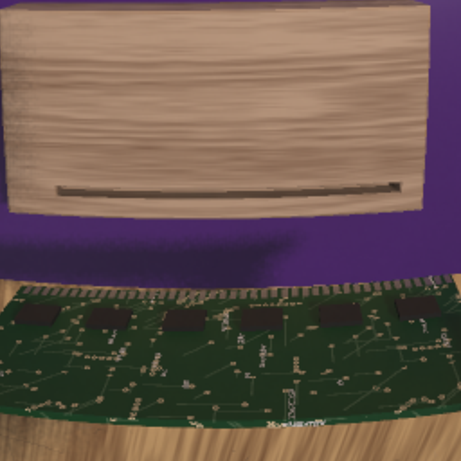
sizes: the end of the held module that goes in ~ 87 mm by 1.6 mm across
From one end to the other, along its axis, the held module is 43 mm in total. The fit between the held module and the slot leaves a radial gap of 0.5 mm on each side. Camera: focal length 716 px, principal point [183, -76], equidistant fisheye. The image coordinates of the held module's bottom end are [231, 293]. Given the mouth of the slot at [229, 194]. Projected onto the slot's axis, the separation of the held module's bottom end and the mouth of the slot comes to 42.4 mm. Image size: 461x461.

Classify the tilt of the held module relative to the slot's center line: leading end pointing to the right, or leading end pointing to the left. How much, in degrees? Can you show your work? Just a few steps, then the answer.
Leading end at [231, 293]
30 mm back along its center line: [218, 375]
If it were straight, that would be at [235, 377]
The difference has a component of 16.7 px to the left
At about 6.27 px/mm, that's 16.7 / 6.27 = 2.7 mm
Its tail end leans asin(2.7 / 30) = 5° that way, so its leading end points to the right
Final answer: Right, 5°
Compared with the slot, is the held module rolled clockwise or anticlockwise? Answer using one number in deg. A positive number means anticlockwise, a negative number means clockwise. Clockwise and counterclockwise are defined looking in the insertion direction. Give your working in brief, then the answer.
Across its leading end, its midline runs from [32, 288] to [440, 278]
Matched to the slot, that would run from [31, 278] to [439, 288]
So it's rolled about 3° anticlockwise
Final answer: +3
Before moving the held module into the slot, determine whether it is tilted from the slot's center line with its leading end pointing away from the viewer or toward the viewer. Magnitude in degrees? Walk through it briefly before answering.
If it were straight, the held module would be seen about 28° from end-on
It's seen about 28° from end-on
Its tail end leans 28 - 28 = 0°
Final answer: 0°
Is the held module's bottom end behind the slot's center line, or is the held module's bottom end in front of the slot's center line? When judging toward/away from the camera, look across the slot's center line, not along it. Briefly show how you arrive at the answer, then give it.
Leading end at [231, 293], slot at [229, 194]
Gap along the axis ≈ 42.4 mm
Pushed straight in, it lands at [228, 215]
Its miss has a component of 20.3 px away from the viewer
Scale that way ≈ 3.6 px/mm
Offset = 20.3 / 3.6 = 5.6 mm
Final answer: Behind
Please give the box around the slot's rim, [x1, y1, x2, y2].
[60, 183, 395, 196]
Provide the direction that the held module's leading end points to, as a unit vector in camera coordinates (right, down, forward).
[0.13, 0.02, 0.99]
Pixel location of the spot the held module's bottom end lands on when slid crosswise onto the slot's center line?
[233, 268]
